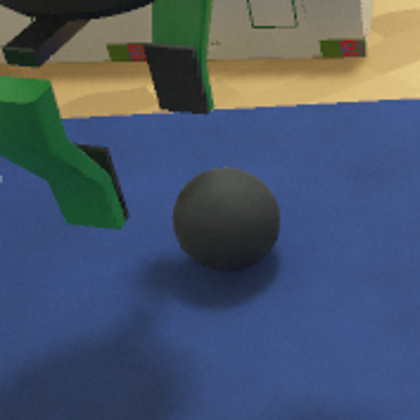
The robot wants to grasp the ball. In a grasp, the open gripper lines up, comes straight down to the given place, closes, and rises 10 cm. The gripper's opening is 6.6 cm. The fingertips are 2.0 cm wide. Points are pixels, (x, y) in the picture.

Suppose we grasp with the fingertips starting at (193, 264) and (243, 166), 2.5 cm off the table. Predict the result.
It's held firmly, and lifts cleanly.
